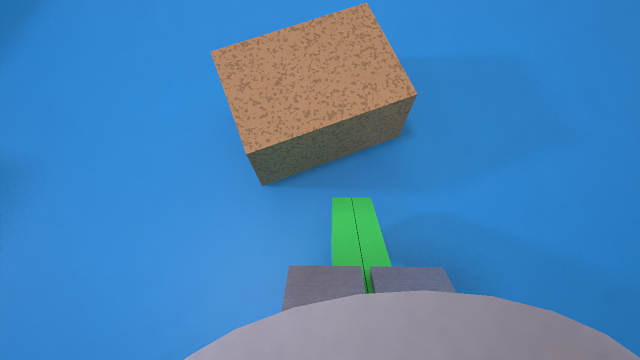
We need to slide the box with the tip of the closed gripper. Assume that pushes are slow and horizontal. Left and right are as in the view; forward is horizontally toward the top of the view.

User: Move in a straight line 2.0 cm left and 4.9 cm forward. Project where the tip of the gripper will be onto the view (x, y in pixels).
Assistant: [298, 103]

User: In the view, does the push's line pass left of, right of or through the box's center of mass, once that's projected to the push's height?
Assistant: Left of it

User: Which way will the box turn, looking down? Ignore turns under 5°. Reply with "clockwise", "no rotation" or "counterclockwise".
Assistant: clockwise
